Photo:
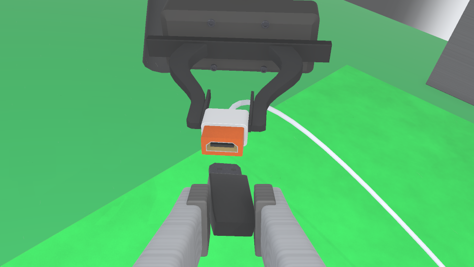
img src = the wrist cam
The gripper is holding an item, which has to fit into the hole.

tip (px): (224, 167)
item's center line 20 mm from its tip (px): (229, 198)
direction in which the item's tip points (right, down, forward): [-0.12, -0.57, 0.81]
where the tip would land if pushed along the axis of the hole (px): (227, 149)
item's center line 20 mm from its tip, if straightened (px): (219, 198)

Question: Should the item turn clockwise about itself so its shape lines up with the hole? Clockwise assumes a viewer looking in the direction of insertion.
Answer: no

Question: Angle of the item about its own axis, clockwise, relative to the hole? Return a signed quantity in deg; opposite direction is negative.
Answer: 10

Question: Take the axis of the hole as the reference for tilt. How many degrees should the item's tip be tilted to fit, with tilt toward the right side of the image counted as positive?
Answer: 12°

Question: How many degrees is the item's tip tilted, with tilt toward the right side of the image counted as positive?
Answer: -12°

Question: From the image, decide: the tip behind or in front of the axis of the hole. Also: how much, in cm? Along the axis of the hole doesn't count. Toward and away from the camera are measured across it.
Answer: 0.07 cm behind

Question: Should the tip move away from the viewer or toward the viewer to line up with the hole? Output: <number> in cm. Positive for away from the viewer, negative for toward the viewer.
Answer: -0.07
